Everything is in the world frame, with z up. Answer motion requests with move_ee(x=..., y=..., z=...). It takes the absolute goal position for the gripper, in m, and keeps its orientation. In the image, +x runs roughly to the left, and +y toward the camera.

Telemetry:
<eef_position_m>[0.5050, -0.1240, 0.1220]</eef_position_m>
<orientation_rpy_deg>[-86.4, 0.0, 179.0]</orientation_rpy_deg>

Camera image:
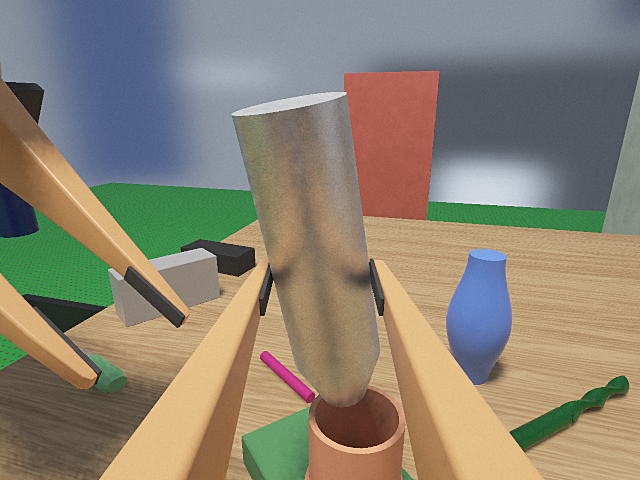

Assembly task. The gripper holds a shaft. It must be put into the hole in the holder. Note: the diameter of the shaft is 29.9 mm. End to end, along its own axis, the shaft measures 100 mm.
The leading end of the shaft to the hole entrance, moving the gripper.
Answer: move_ee(x=0.5002, y=-0.1235, z=0.1111)
